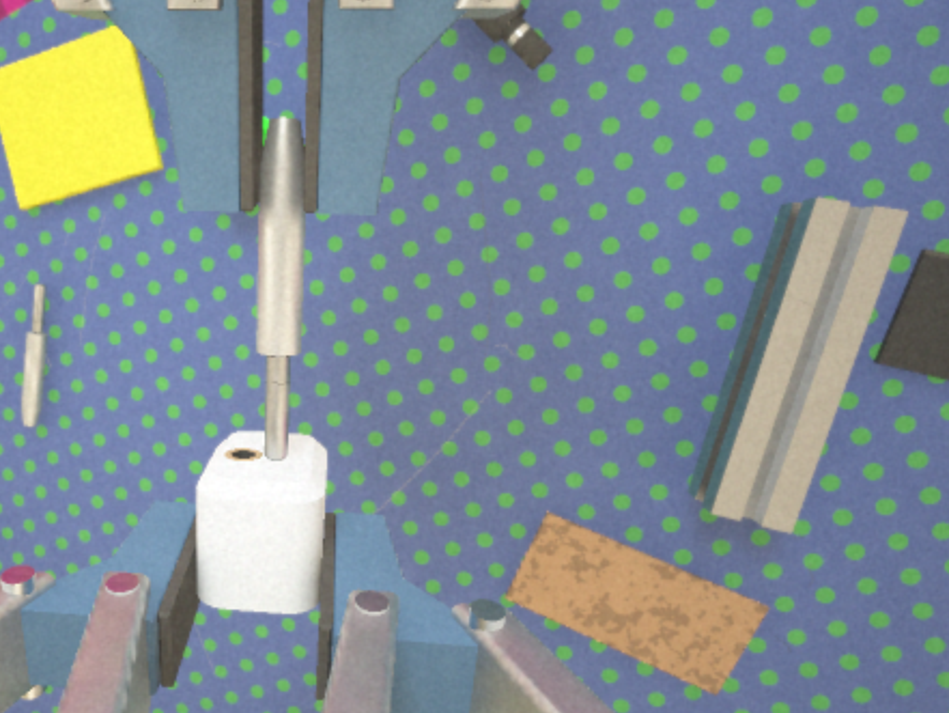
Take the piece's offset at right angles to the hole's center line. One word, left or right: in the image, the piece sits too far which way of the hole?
right

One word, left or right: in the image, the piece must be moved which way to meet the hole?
left

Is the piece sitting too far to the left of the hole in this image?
No

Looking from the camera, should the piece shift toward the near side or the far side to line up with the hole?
Far side
